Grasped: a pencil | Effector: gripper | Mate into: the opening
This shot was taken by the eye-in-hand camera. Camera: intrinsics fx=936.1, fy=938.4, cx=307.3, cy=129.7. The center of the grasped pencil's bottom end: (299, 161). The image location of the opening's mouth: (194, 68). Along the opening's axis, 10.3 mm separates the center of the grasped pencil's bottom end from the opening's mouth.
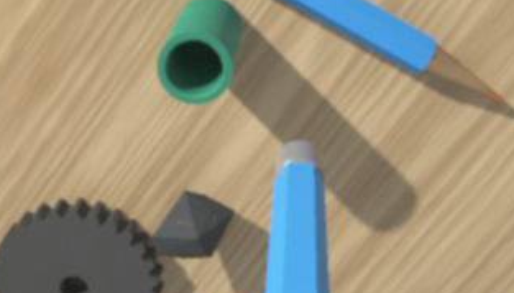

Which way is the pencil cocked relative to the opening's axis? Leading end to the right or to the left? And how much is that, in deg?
0°
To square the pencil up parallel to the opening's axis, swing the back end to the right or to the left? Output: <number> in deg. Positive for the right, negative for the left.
0
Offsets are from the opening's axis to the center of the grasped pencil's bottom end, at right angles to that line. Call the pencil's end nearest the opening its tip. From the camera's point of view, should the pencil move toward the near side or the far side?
Toward the near side.
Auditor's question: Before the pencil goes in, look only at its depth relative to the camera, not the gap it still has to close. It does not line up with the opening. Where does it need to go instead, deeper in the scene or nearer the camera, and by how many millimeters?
Nearer the camera, 13 mm
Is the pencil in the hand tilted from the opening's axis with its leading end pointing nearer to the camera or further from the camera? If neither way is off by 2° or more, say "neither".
neither
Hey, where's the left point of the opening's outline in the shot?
(166, 63)
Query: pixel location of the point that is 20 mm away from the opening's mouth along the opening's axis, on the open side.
(183, 97)
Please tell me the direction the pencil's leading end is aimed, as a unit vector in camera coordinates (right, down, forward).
[0.00, -0.34, 0.94]
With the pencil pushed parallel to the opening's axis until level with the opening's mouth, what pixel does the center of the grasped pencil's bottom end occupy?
(299, 143)
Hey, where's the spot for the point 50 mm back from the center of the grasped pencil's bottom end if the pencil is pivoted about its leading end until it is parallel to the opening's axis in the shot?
(299, 274)
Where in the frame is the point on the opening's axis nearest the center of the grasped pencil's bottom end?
(189, 82)
